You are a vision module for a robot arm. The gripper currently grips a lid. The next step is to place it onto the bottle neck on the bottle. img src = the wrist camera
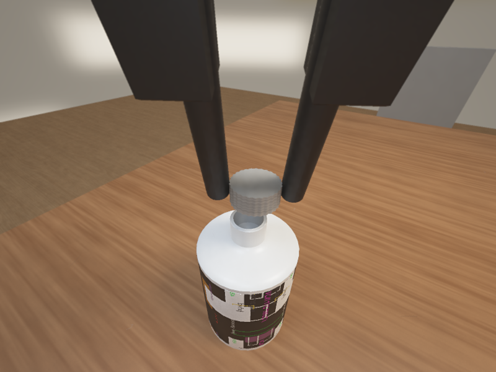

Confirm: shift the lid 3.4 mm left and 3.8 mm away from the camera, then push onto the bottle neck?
Yes. It's already straight, so go ahead.
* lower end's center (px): (254, 199)
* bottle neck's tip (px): (248, 217)
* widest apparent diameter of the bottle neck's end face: 36 px
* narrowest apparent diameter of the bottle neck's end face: 25 px
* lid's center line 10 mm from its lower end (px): (255, 185)
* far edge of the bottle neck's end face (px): (249, 206)
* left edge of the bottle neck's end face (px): (230, 217)
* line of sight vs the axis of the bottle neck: 47 degrees
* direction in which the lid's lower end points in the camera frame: [-0.02, 0.82, 0.57]
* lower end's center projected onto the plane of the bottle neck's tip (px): (253, 222)
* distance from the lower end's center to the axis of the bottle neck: 5.1 mm
